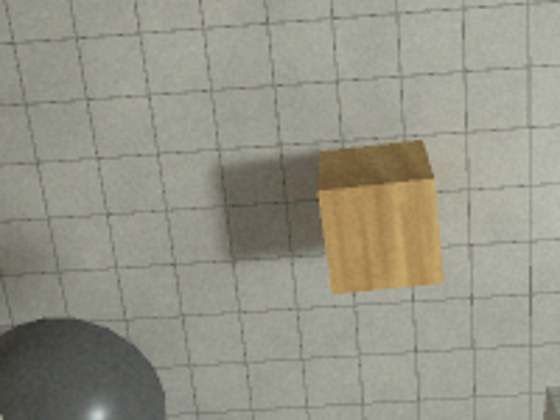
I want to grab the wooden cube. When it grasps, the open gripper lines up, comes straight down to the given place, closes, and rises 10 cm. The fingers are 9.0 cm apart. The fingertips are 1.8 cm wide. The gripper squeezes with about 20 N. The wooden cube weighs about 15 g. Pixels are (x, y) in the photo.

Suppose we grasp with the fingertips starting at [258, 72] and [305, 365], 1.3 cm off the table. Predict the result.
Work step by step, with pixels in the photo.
Way in: clear.
Between the pads: nothing. They close 0.3 cm to the side of it.
Answer: The fingers miss it, and close on air.
